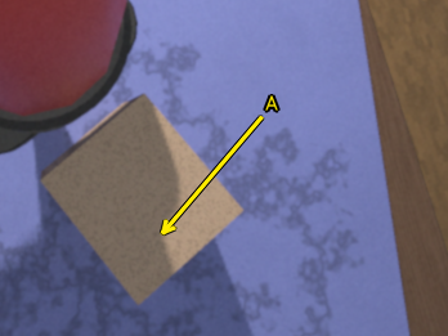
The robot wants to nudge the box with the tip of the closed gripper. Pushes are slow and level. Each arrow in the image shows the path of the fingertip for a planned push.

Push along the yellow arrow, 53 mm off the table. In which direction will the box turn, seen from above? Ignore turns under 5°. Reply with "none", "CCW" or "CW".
CW
